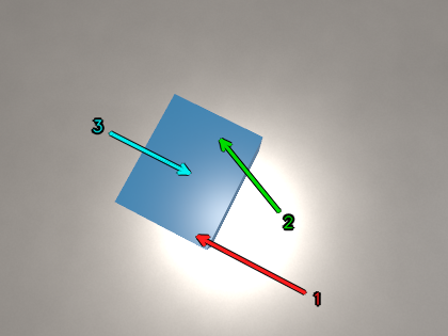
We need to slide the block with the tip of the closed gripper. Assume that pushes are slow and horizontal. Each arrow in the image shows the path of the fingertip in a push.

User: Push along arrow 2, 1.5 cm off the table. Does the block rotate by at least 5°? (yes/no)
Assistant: yes
